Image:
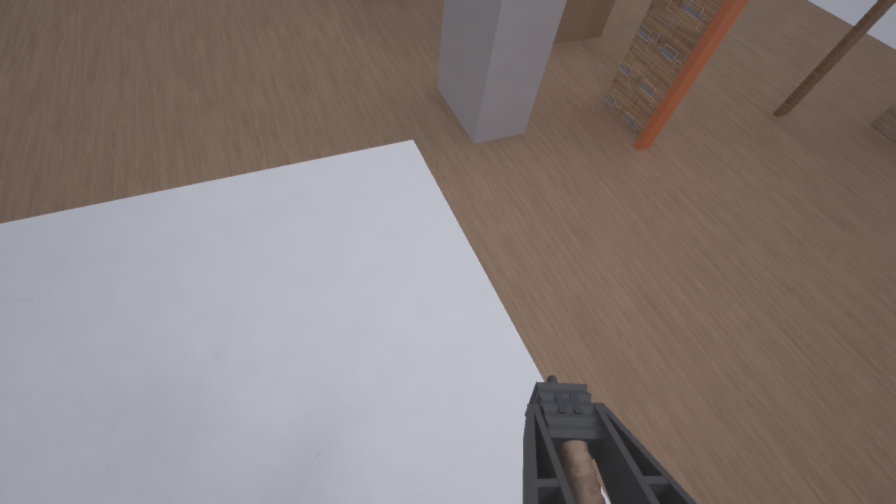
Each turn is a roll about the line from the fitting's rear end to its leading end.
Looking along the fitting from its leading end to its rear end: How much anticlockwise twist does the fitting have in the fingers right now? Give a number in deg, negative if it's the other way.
5

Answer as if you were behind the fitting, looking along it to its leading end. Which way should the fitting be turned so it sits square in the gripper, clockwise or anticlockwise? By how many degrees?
Anticlockwise, 5 degrees
